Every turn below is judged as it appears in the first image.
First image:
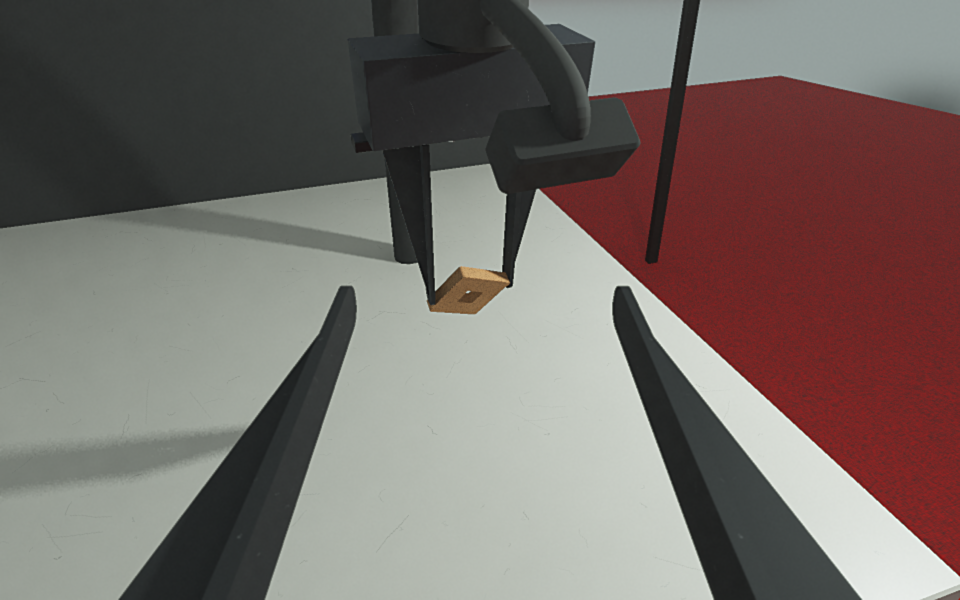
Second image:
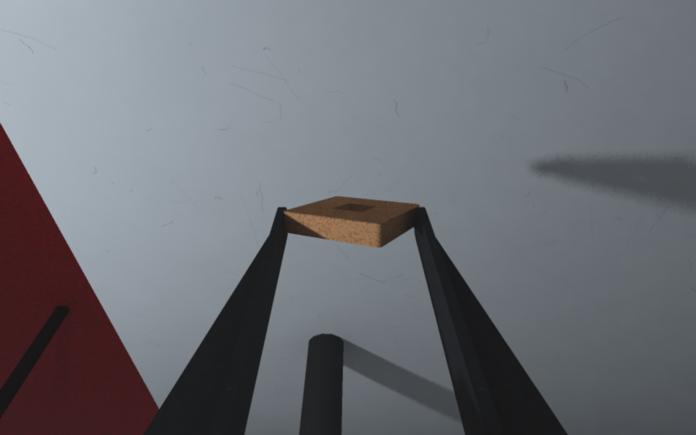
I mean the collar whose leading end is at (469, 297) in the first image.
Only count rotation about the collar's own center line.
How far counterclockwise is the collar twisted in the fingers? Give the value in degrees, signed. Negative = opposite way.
-29.0

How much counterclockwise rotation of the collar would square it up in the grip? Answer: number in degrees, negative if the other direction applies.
29.0
